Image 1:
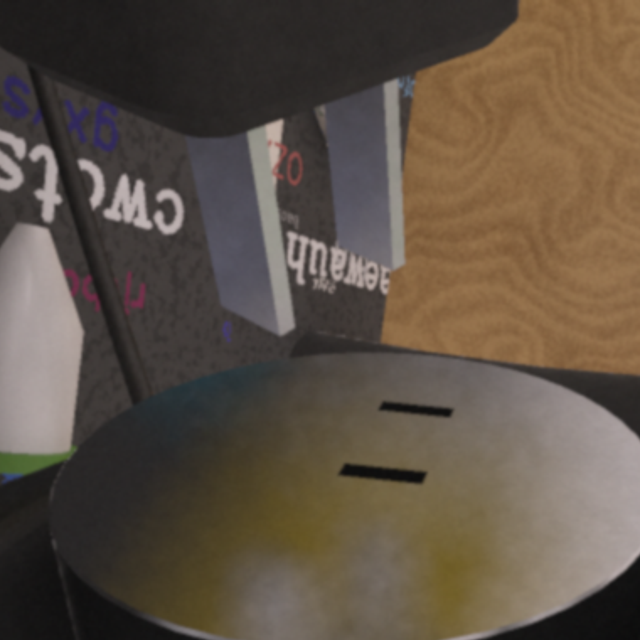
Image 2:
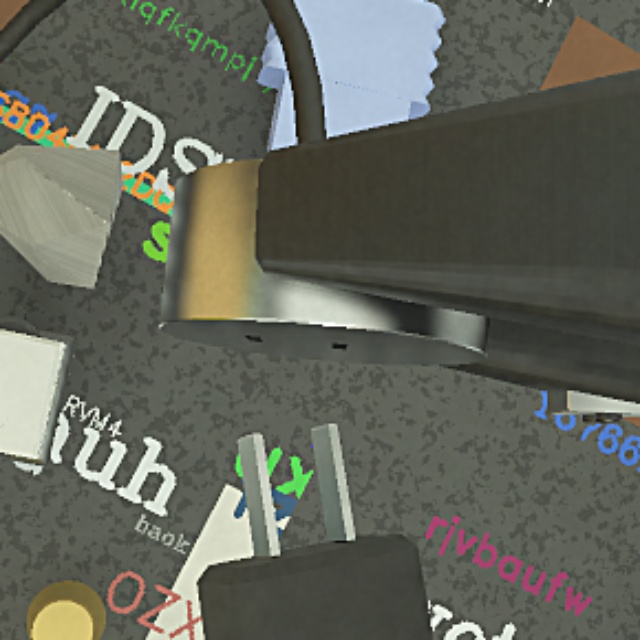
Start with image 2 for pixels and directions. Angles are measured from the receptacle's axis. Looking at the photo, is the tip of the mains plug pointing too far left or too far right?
It's pointing too far left.

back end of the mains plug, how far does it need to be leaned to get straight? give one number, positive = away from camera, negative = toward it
+2°

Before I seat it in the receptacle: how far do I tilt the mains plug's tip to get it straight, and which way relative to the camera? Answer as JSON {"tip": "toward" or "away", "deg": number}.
{"tip": "toward", "deg": 2}

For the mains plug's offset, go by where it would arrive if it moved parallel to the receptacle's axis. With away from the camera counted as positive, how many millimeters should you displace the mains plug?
-7.0 mm
